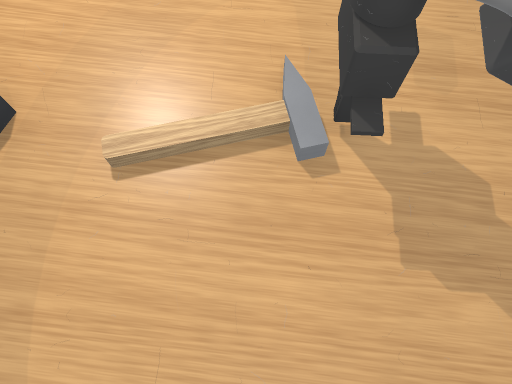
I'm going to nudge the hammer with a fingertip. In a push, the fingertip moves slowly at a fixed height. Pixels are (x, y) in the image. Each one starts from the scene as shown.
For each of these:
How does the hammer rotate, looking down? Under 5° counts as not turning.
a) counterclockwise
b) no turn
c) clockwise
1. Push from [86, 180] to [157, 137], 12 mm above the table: c
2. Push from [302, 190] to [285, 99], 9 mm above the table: b
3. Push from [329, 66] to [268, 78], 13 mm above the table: a
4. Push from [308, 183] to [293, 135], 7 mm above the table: b
